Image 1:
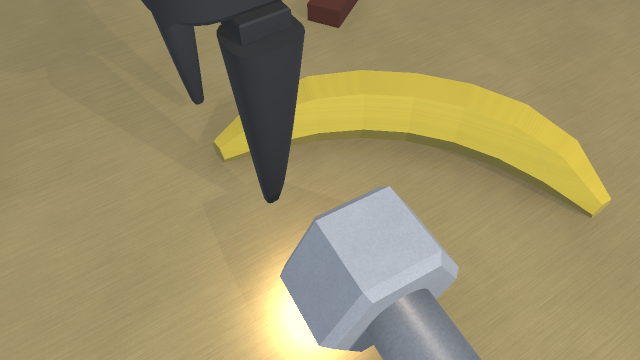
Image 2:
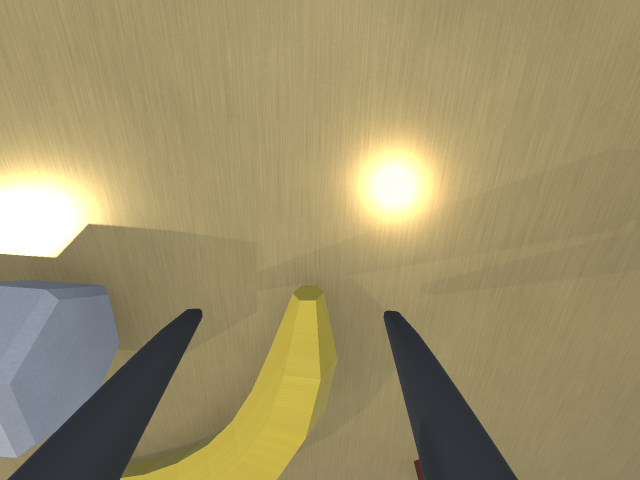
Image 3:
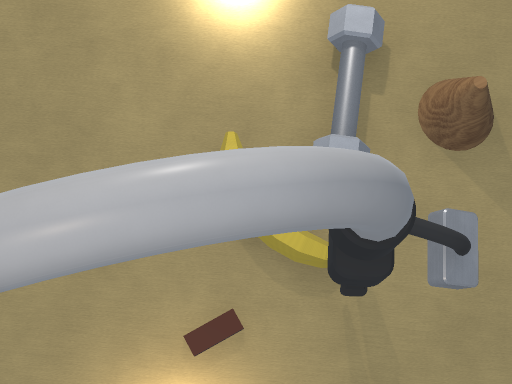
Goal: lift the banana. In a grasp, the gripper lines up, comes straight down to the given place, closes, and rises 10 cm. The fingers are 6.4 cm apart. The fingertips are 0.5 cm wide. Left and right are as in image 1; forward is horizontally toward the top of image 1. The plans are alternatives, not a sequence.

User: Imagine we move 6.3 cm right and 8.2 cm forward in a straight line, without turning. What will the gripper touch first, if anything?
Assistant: The banana

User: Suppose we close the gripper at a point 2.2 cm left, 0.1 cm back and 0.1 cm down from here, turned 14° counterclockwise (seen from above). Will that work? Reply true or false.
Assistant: false

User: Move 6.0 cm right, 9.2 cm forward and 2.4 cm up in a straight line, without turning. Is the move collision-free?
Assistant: No.

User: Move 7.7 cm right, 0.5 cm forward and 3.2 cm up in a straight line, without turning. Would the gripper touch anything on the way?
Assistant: No.
